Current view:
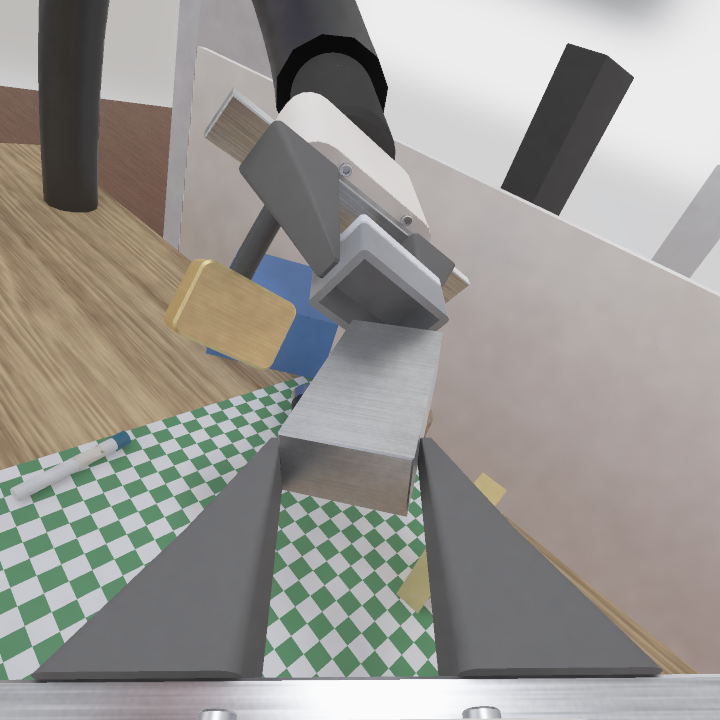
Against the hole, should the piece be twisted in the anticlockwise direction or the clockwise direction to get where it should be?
clockwise
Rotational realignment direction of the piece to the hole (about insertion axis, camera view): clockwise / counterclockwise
clockwise
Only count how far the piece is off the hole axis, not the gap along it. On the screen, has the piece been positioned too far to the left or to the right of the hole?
It has been positioned too far to the right.
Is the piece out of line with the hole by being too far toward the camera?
No
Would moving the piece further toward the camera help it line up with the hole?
Yes
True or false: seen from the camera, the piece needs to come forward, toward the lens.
True
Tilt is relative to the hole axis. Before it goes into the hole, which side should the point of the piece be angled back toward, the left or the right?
It should be angled back toward the left.
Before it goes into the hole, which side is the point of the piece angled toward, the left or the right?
It's angled toward the right.
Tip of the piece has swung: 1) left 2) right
2
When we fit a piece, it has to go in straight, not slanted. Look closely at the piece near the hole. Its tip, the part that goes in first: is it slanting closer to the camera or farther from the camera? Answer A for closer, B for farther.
B
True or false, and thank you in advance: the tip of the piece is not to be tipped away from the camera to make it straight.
True
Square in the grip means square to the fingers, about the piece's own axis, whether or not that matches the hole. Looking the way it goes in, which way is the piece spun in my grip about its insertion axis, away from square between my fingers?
Clockwise
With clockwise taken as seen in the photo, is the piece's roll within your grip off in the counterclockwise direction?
No
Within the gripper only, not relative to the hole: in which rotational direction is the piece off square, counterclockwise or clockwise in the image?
Clockwise
